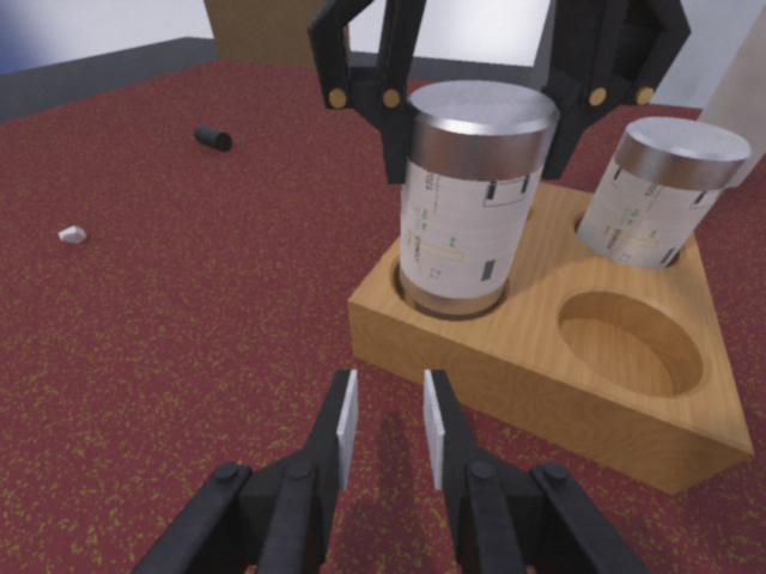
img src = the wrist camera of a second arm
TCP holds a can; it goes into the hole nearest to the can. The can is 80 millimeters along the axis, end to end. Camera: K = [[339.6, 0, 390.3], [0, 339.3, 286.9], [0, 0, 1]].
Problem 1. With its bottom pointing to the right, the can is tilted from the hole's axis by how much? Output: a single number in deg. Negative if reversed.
0.8
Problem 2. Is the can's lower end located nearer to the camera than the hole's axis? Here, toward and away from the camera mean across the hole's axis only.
yes
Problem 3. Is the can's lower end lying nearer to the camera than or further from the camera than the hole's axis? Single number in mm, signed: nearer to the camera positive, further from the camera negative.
3
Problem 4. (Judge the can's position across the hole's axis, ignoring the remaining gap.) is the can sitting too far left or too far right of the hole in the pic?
too far right
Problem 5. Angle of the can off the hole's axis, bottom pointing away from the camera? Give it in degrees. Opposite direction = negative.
0.7
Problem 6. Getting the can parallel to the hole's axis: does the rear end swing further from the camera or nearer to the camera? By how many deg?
0.7° further
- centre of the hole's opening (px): x=448, y=275
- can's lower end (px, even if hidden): x=450, y=278
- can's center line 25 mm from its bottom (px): x=457, y=237
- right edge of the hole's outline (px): x=505, y=285
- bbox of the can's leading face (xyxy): [403, 249, 497, 313]
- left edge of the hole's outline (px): x=394, y=266
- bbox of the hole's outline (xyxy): [393, 242, 505, 318]
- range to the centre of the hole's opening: 17.2 cm
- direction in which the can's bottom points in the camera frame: [0.00, 0.71, 0.70]
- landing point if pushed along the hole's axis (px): x=450, y=280
